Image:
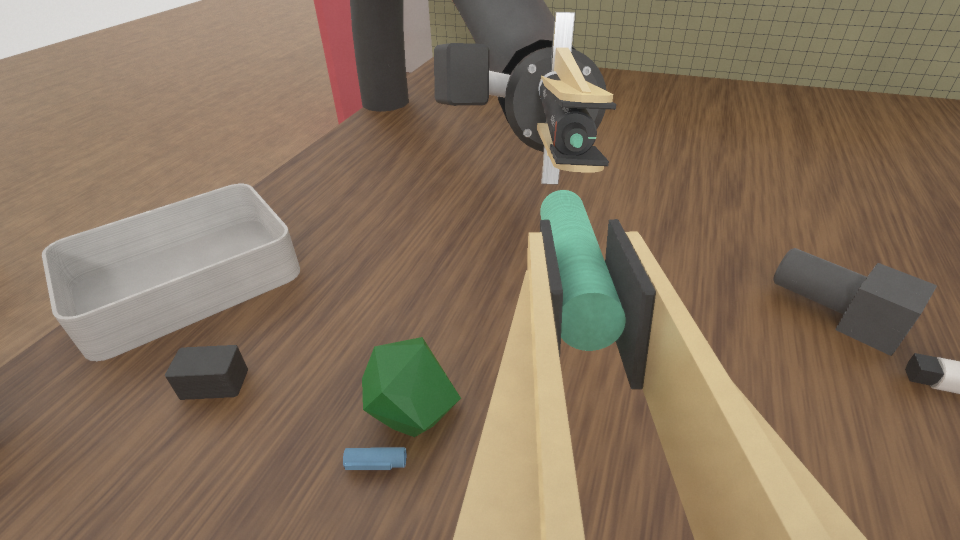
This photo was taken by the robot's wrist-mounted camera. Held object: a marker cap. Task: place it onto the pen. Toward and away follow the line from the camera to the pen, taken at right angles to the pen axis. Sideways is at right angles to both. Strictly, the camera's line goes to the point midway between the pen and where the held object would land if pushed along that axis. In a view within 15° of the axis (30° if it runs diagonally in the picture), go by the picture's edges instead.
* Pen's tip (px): (577, 143)
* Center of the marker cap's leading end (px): (561, 210)
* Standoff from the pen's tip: 0.043 m
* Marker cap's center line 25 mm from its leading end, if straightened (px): (571, 251)
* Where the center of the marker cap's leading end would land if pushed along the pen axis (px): (551, 163)
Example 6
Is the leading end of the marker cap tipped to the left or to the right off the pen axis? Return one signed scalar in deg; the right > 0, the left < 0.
-1
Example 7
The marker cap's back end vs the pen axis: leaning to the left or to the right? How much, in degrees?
1° right
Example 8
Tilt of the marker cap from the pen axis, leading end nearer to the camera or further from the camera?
Further
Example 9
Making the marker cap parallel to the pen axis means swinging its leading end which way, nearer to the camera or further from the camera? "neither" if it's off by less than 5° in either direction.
neither
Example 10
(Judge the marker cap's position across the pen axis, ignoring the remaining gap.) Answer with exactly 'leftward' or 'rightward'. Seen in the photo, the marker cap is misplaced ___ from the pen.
leftward
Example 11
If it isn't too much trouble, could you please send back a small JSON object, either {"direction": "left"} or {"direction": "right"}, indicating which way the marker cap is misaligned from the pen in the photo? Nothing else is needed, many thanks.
{"direction": "left"}
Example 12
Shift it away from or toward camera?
Toward
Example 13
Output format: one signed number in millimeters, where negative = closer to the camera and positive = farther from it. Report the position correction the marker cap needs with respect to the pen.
-3
